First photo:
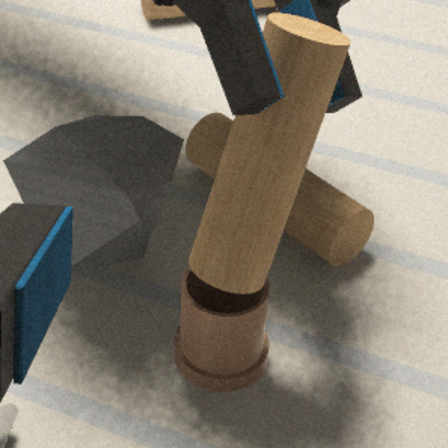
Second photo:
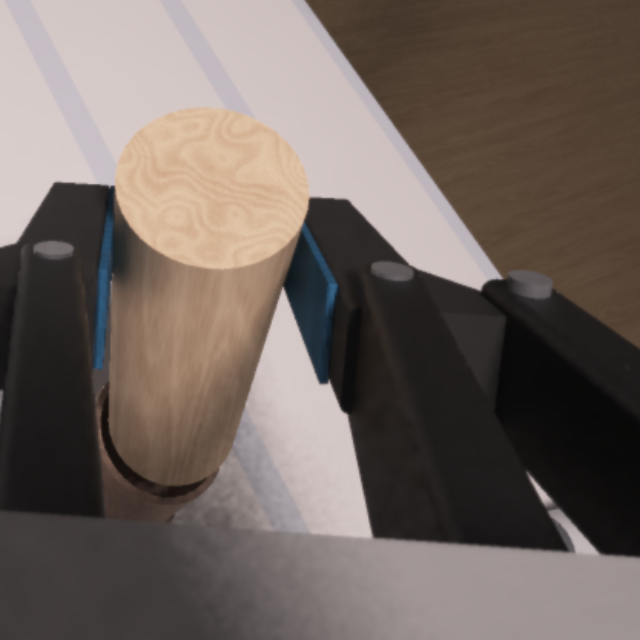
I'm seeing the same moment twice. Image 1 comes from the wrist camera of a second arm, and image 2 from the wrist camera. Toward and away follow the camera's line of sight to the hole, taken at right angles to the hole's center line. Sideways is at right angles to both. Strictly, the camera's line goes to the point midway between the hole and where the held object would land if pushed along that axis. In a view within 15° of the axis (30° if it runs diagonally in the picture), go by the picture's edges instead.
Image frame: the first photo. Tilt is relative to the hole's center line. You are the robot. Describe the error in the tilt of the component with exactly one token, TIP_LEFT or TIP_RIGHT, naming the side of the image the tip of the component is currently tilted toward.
TIP_LEFT
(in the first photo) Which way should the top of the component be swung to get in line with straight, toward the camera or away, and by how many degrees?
Toward the camera, 14°
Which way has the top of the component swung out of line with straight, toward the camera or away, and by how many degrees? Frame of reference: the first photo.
Away from the camera, 14°
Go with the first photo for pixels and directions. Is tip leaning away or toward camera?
toward
